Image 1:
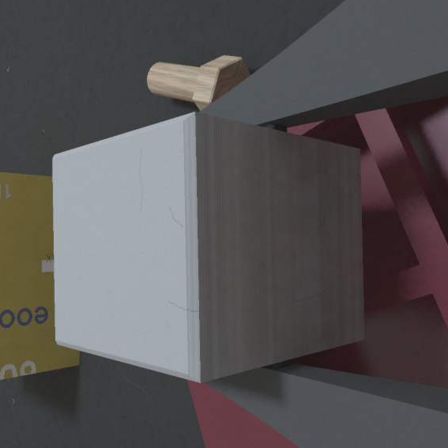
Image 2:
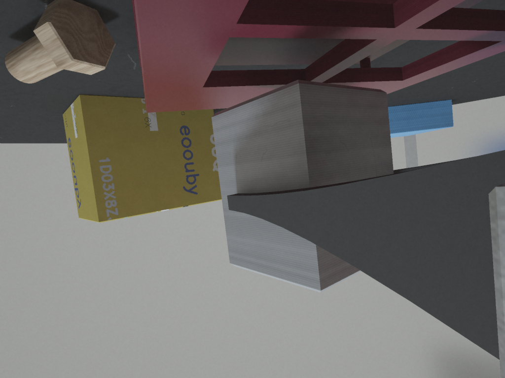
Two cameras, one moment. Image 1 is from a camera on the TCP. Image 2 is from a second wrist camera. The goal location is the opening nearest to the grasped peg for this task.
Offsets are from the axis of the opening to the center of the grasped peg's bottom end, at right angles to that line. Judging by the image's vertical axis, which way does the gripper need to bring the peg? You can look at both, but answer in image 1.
Up
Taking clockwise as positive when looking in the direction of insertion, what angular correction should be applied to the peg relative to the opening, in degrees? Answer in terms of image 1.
-21°
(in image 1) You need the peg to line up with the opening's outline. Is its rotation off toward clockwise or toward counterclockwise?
It's off toward clockwise.
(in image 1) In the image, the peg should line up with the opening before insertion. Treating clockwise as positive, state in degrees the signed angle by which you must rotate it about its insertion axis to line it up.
-21°
